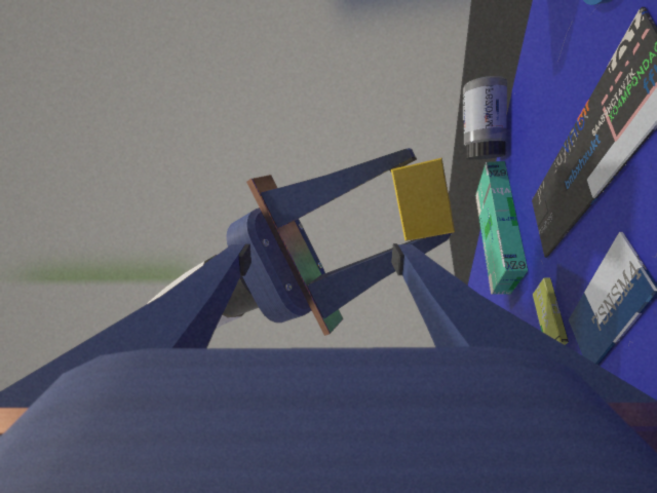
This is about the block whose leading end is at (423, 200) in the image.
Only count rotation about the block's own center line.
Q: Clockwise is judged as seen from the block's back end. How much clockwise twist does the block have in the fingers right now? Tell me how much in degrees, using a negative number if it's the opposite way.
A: -14

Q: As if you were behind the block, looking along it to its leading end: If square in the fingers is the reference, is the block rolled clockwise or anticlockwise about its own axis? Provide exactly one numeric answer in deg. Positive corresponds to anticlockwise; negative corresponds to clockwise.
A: 14
